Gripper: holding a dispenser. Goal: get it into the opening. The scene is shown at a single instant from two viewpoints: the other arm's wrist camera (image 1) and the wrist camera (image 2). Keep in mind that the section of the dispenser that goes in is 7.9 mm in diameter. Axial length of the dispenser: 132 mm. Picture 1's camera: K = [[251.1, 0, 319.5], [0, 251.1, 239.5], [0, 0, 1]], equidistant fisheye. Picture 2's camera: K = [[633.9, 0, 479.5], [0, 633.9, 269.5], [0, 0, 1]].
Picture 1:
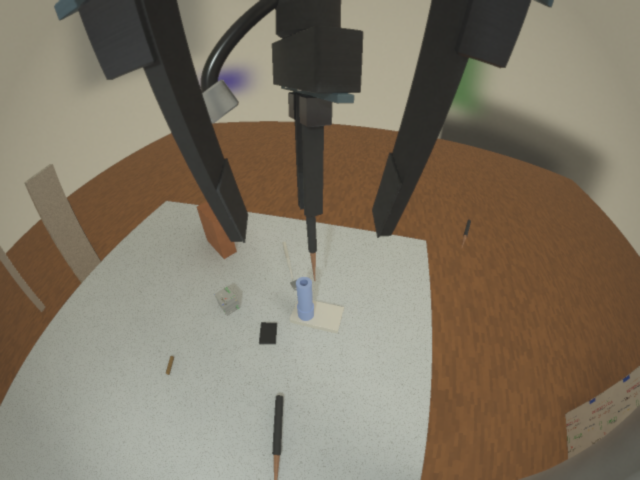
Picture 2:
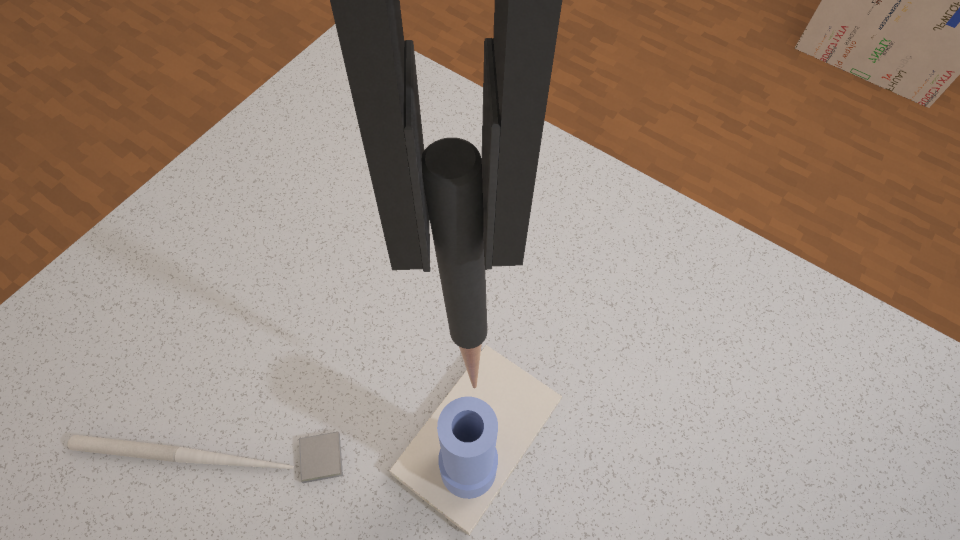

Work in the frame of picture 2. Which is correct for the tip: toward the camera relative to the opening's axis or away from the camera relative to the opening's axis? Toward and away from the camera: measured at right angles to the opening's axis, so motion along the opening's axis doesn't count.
Away
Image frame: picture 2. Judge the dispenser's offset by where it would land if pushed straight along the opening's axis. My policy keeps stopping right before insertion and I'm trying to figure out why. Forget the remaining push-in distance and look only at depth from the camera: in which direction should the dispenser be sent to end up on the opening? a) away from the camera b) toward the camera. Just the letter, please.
b
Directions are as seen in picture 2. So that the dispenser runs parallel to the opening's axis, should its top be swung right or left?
Right
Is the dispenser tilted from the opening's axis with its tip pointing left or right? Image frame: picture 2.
Right
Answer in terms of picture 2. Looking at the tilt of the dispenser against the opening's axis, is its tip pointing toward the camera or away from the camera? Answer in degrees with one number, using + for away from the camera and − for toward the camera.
1
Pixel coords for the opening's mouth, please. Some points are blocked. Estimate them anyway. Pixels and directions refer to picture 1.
x=303, y=282
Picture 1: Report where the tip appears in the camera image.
x=314, y=281
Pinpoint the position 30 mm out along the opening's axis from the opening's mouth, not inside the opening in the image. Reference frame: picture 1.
x=302, y=266
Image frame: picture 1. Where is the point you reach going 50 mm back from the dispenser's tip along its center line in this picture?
x=312, y=252
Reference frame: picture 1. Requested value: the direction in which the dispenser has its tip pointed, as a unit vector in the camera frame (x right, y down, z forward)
[0.03, 0.79, 0.62]
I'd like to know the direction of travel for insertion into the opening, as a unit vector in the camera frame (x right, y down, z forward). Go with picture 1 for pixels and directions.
[-0.01, 0.77, 0.64]
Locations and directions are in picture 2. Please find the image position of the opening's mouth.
x=467, y=426
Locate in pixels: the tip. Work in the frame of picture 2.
x=474, y=386
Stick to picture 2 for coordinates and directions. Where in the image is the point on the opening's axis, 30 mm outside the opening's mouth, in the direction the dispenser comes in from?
x=467, y=400
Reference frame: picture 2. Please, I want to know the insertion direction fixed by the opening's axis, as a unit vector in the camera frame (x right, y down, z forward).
[-0.01, 0.48, 0.88]
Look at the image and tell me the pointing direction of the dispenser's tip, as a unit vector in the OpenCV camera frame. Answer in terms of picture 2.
[0.02, 0.45, 0.89]
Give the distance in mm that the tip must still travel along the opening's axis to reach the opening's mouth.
0.2 mm
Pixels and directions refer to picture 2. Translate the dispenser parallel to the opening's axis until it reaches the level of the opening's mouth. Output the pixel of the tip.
x=474, y=386
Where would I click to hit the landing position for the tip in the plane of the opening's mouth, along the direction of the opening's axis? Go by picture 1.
x=314, y=281
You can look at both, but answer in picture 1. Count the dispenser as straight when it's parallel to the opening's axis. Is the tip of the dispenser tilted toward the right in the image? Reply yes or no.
yes
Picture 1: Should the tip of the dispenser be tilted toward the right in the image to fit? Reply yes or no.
no
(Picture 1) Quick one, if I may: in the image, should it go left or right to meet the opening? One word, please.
left
